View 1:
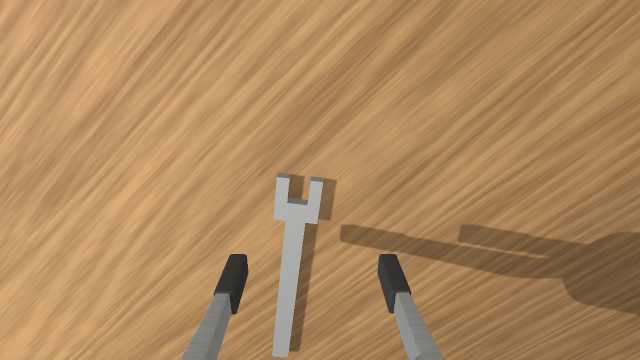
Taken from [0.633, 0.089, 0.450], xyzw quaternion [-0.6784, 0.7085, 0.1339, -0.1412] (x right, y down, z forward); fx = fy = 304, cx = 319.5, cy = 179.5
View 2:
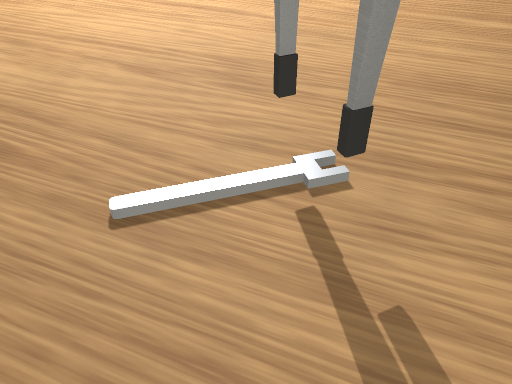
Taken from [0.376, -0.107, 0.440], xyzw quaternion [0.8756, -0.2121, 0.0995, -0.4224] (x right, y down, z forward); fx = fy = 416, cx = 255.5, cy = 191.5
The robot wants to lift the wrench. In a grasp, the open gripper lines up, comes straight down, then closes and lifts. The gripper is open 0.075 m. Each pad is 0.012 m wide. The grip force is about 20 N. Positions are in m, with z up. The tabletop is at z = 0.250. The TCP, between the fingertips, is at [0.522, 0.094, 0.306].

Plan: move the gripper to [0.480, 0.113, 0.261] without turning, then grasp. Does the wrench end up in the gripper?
No

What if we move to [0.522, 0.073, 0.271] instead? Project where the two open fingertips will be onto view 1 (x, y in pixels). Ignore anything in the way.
[289, 230] and [399, 230]

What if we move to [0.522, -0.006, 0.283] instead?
[410, 234] and [524, 234]

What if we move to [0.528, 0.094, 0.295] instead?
[250, 243] and [374, 242]

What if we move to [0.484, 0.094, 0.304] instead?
[256, 311] and [375, 310]

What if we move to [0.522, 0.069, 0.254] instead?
[296, 217] and [398, 217]

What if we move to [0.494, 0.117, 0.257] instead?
[236, 253] and [335, 253]

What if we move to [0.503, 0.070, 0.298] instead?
[292, 278] and [412, 278]
